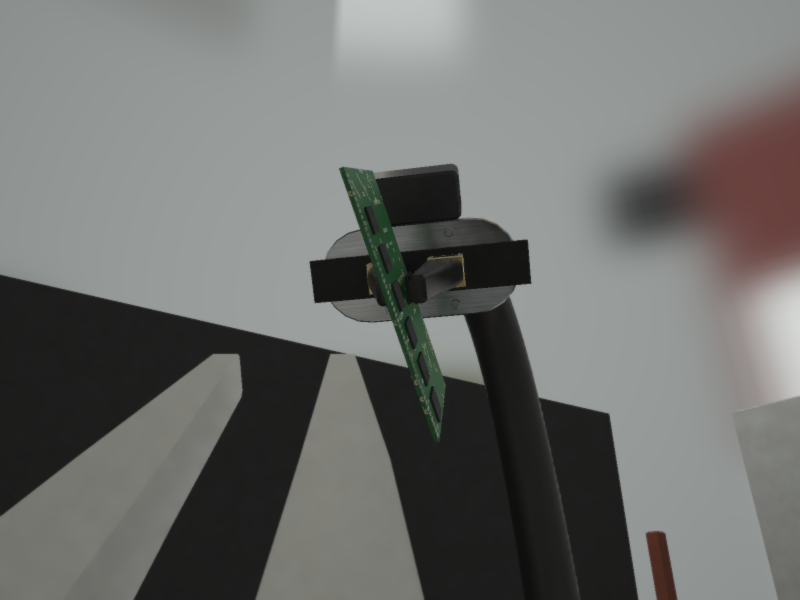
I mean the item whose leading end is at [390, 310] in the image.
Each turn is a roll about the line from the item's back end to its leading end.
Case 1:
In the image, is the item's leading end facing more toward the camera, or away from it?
Toward
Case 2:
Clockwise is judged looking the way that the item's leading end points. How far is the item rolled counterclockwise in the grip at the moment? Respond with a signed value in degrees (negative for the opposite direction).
-12.6
